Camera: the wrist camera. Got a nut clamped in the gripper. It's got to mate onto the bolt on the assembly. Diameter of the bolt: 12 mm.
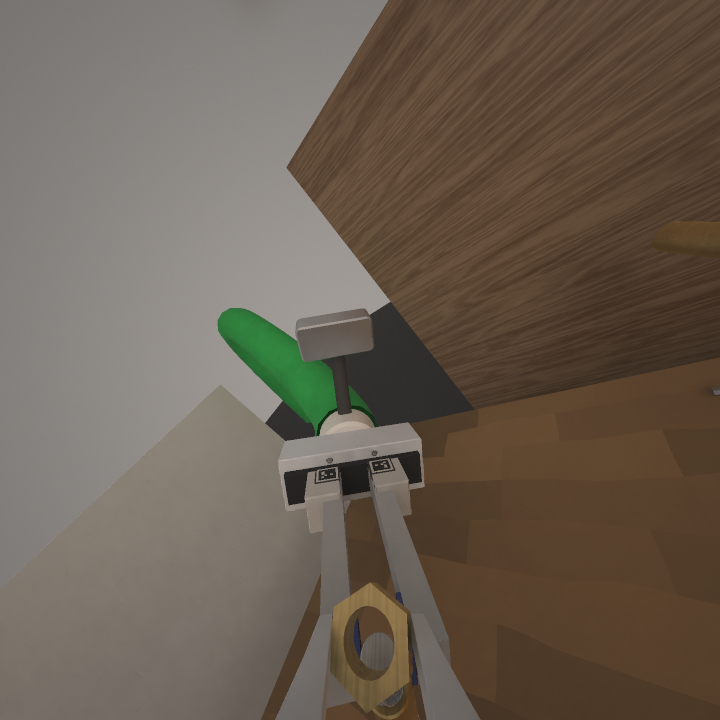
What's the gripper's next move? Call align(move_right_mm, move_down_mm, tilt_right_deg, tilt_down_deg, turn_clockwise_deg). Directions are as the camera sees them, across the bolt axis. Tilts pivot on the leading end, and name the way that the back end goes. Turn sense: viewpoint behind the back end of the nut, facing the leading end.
align(-0.5, 1.6, 5, -20, 0)

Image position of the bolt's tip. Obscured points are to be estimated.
(379, 658)

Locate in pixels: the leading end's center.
(376, 635)

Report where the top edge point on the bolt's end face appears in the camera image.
(378, 631)

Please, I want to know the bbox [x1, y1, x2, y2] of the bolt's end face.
[360, 631, 399, 689]

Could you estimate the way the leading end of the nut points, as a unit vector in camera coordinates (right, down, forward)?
[0.23, 0.62, 0.75]

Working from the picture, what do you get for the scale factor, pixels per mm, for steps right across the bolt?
3.4

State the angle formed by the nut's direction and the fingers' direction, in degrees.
41°

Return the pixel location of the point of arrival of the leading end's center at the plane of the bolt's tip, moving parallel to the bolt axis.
(381, 650)

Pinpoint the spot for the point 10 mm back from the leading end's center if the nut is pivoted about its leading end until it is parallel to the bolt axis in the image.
(371, 621)
